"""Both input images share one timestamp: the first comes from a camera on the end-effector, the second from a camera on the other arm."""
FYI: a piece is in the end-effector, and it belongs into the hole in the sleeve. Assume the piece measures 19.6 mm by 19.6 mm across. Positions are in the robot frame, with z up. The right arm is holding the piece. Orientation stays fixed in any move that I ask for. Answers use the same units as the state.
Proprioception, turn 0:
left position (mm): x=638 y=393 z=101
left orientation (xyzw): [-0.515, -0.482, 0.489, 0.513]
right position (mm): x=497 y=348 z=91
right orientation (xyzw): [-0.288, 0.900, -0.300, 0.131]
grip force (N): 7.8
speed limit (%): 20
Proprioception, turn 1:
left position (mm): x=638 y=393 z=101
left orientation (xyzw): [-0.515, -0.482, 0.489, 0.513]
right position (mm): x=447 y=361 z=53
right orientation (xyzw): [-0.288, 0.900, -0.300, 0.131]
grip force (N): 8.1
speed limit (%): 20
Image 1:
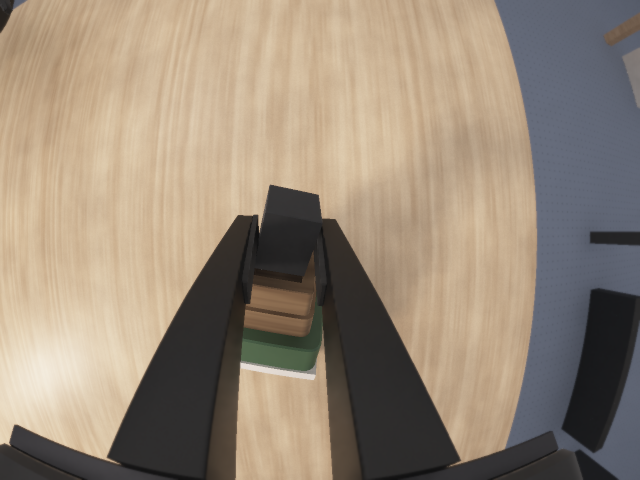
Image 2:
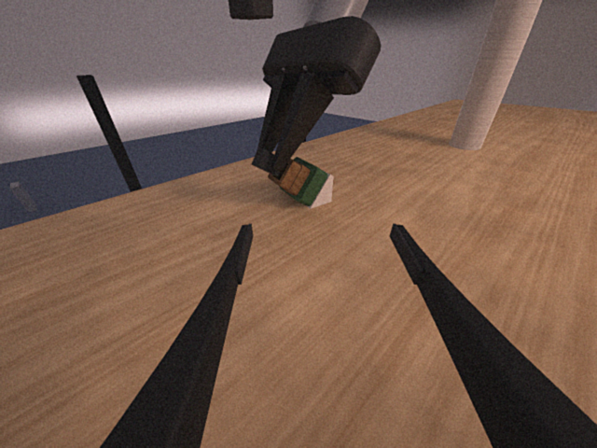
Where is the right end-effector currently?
x=447 y=361 z=53
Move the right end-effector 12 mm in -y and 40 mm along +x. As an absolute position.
x=487 y=349 z=53
